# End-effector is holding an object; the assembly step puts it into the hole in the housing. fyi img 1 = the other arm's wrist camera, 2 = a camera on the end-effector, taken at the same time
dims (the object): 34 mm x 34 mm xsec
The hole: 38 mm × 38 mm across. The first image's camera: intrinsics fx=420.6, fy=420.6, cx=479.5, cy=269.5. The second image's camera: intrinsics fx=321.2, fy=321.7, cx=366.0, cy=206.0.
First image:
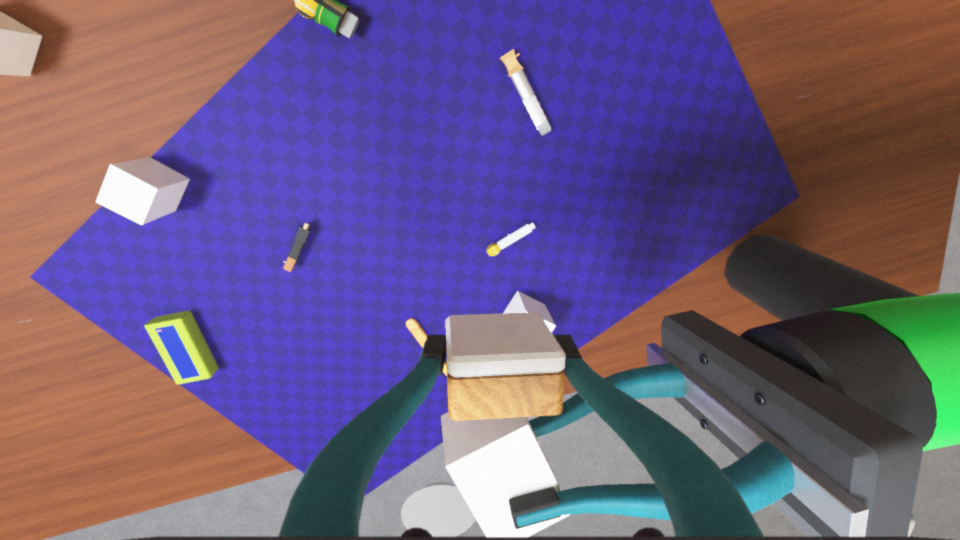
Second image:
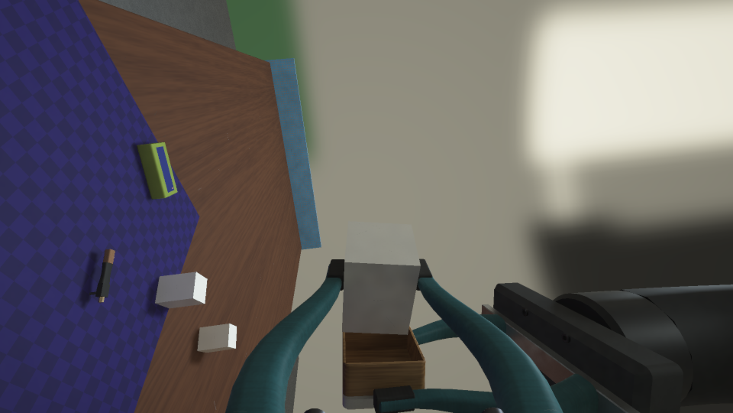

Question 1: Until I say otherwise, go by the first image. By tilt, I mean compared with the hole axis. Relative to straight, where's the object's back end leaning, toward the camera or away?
It's leaning away from the camera.
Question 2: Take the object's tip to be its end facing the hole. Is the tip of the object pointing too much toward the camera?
Yes
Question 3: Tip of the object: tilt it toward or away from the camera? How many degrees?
Away, 1.9°
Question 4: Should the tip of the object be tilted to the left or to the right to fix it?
The tip should be tilted to the right.
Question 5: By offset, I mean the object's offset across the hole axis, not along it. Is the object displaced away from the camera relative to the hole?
Yes
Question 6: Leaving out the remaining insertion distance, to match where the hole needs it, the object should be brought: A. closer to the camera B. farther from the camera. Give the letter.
A
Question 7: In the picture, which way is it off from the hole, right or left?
left
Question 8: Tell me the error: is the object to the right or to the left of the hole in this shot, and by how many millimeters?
To the left, 7.5 millimeters
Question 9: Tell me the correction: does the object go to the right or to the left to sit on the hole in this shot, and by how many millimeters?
To the right, 7.5 millimeters
